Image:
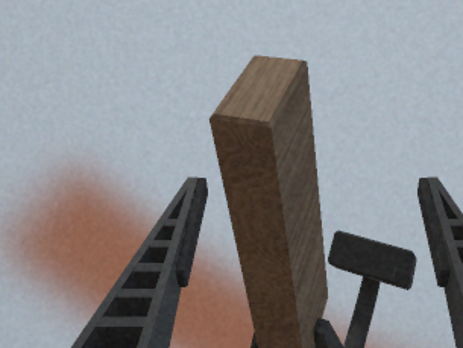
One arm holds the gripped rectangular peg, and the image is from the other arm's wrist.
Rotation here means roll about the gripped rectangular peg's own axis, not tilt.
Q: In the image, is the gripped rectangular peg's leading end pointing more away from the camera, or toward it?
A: toward
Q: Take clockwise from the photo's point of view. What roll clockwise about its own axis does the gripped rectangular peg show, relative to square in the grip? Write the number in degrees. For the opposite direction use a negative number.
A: -5.1
